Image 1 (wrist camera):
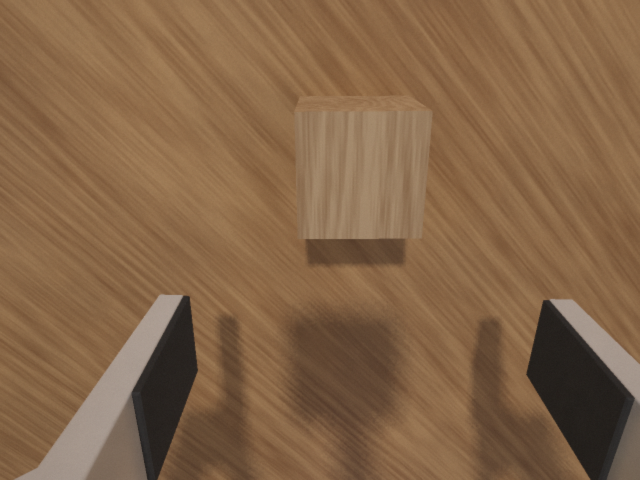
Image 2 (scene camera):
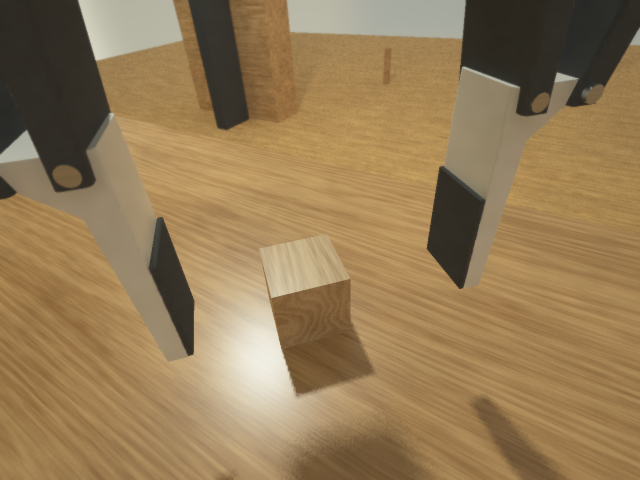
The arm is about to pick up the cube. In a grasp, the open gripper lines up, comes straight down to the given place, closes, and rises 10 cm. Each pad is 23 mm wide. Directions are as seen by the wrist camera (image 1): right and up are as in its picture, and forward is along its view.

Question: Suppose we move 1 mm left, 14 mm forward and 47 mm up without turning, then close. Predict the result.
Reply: It's held firmly, and lifts cleanly.

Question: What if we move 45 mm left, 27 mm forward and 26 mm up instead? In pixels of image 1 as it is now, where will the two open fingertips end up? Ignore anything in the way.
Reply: (73, 234) and (351, 237)

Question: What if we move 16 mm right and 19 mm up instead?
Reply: (257, 260) and (596, 264)

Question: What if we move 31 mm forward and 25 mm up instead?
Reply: (219, 238) and (488, 241)

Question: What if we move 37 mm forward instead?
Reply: (223, 312) and (483, 315)

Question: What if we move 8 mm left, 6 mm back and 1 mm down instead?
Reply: (156, 343) and (513, 347)
